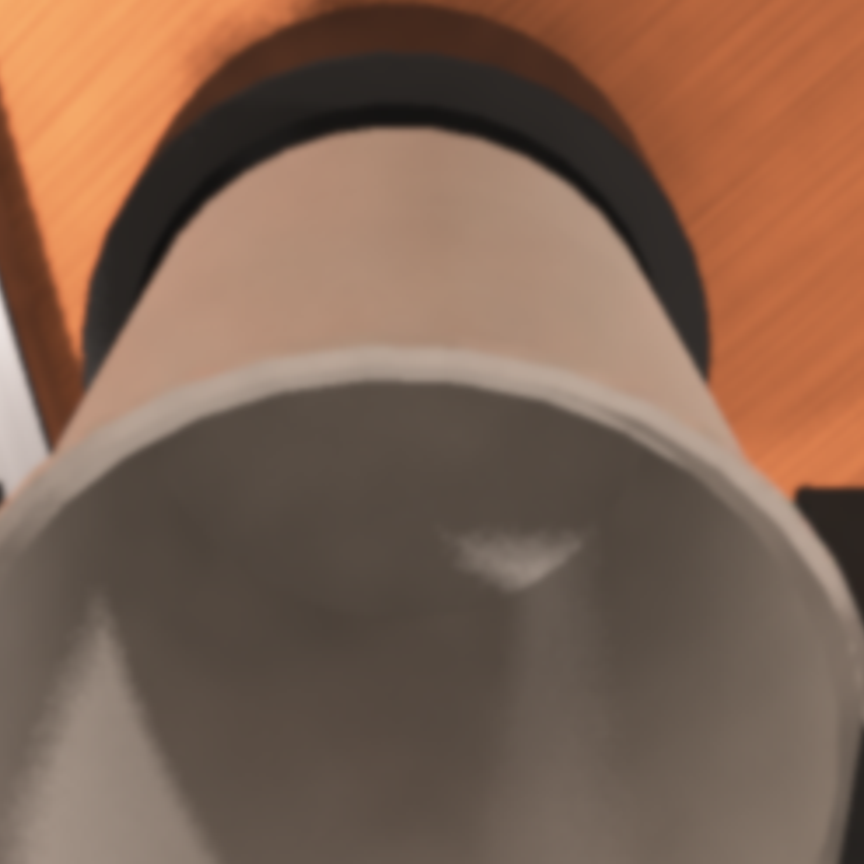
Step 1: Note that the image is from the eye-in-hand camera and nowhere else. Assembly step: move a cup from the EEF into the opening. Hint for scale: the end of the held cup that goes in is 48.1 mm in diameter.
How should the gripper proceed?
It's lined up and straight, so guide it straight in.
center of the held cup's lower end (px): [398, 388]
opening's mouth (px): [395, 366]
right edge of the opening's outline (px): [662, 371]
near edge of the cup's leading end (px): [402, 128]
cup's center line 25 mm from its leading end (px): [398, 506]
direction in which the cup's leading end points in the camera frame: [-0.02, -0.48, 0.87]
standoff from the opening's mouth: 0.6 cm
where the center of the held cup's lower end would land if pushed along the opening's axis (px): [398, 365]
